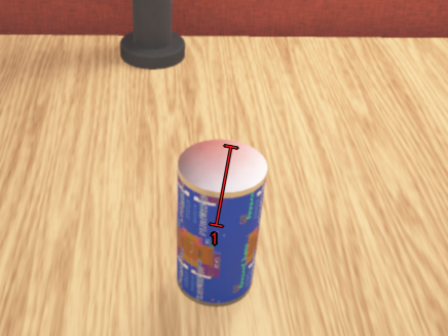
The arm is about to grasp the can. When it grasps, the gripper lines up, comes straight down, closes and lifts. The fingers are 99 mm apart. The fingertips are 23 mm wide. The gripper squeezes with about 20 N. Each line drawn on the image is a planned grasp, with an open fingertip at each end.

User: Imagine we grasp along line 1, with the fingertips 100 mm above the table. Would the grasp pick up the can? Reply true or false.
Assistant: true
